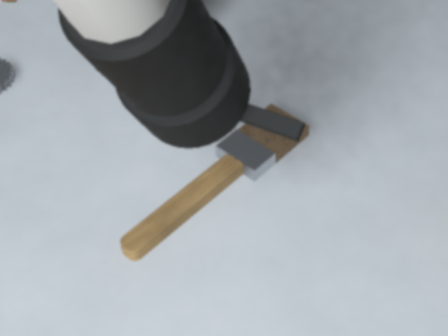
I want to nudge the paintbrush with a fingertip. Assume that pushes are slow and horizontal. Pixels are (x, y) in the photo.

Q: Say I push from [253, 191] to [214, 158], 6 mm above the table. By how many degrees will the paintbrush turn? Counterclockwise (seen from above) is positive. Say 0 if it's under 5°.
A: -17
